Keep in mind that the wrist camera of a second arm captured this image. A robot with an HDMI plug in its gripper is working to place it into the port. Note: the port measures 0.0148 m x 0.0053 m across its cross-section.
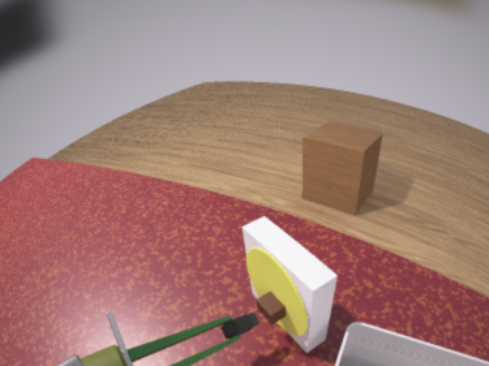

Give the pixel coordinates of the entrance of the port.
(263, 312)
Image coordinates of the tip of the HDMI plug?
(256, 318)
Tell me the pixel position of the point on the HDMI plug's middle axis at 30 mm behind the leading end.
(231, 329)
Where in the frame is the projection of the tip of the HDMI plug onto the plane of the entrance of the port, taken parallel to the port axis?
(263, 314)
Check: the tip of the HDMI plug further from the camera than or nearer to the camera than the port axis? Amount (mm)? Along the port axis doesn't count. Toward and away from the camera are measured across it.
Hard to tell from this view: somewhere between 9.0 mm nearer and 12.0 mm further. I'd look again from closer, or from another side.
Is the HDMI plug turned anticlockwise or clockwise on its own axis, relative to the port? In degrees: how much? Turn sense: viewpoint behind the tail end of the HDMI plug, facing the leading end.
Hard to tell from this view: probably between 59° clockwise and 12° clockwise. I'd look again from closer, or from another side.
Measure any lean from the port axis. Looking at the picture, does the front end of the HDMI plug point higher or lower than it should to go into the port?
lower
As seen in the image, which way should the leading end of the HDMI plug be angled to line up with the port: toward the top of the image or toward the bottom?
top
